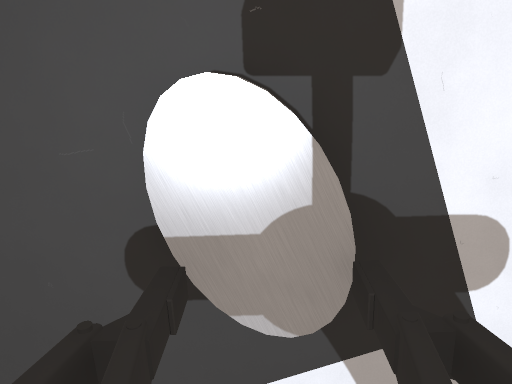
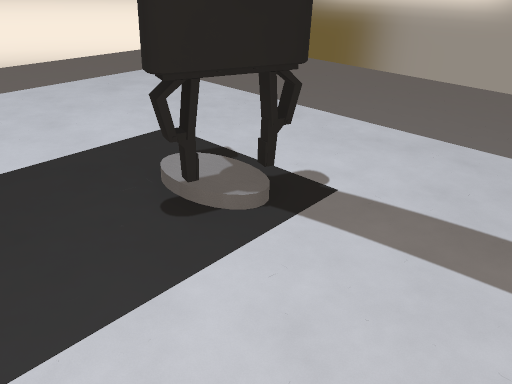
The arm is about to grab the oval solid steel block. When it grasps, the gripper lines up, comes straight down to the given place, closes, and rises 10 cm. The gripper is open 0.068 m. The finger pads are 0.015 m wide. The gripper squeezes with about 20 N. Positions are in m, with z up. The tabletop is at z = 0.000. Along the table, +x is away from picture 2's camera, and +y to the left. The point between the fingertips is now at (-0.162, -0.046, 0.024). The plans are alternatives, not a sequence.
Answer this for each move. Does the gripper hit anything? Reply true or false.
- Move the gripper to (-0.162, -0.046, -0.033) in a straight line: true
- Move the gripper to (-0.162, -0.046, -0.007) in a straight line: true
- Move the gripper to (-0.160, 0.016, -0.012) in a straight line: true
